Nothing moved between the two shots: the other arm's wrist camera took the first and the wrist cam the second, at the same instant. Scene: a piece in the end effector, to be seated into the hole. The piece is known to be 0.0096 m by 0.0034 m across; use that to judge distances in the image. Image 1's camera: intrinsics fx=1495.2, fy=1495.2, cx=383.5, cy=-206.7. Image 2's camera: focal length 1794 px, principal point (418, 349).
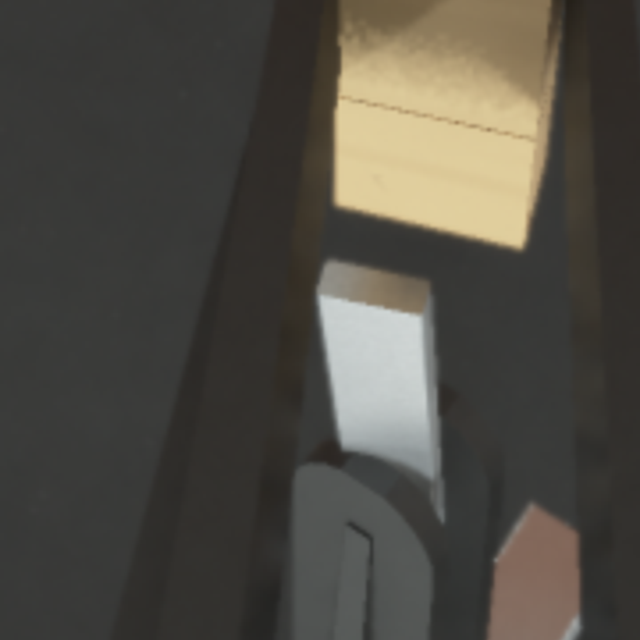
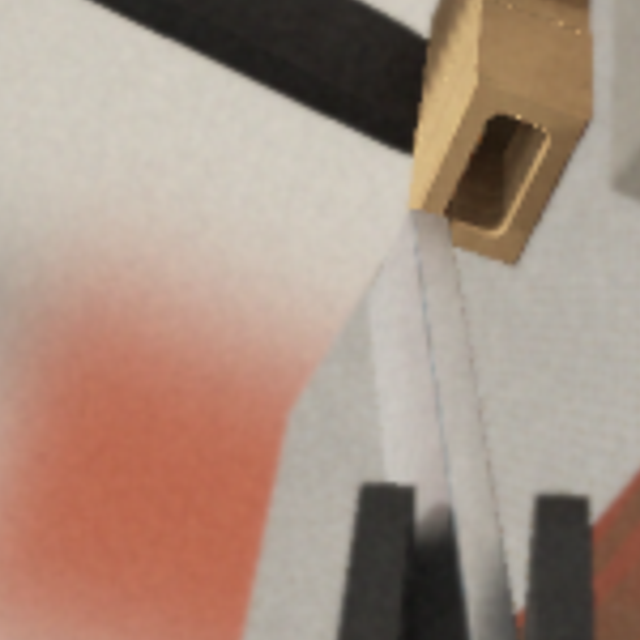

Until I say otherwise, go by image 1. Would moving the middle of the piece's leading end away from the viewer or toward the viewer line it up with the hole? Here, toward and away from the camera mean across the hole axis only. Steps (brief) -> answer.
Image 1: tip at (373, 287), hole at (441, 184)
Image 2: tip at (408, 260), hole at (496, 176)
Let g be the gap along the axis, d the offset away from image 1's camera, and s the offset to the right in image 1
s ≈ -5.5 mm
In image 1 it looks 9.2 mm out along the axis: 0.66 g - 0.75 d - 0.02 s = 9.2
In image 2 it looks 6.9 mm out along the axis: 0.55 g + 0.44 d - 0.71 s = 6.9
Solving: g = 8.9 mm, d = -4.3 mm
So: away
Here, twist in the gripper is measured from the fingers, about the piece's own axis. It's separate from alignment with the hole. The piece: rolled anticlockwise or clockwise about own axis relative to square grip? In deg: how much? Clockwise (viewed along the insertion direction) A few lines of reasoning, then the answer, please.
Across its tip, its midline runs from (321, 277) to (427, 298)
Square in the fingers, that would run from (329, 261) to (419, 315)
So it's rolled about 20° clockwise
So: 20° clockwise
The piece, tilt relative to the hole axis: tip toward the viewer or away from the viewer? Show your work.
Tip at (373, 287)
30 mm back along its center line: (390, 443)
If it were straight, that would be at (368, 481)
The difference has a component of 37.4 px away from the viewer
At about 9.32 px/mm, that's 37.4 / 9.32 = 4.0 mm
Its back end leans asin(4.0 / 30) = 8° that way, so its tip points toward the viewer
So: toward
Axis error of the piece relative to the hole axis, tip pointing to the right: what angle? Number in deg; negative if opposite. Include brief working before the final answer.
Tip at (373, 287)
30 mm back along its center line: (390, 443)
If it were straight, that would be at (368, 481)
The difference has a component of 20.0 px to the right
At about 10.0 px/mm, that's 20.0 / 10.0 = 2.0 mm
Its back end leans asin(2.0 / 30) = 4° that way, so its tip points to the left
So: -4
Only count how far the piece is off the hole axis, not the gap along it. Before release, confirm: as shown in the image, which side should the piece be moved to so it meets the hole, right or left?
Right
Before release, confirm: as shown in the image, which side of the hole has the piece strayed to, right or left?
Left
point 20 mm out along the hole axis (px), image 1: (432, 329)
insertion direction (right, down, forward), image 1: [0.02, -0.83, -0.56]
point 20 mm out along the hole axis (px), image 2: (487, 328)
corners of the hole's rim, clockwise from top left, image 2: (494, 113), (550, 133), (498, 237), (445, 218)
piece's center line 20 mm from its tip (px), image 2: (430, 432)
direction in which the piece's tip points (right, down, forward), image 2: [-0.08, -0.64, 0.77]
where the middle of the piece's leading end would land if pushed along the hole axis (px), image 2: (415, 197)
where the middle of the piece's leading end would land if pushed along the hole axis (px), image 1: (375, 220)
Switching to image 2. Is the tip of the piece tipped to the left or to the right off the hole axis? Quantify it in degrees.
9° left
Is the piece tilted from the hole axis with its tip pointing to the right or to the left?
left
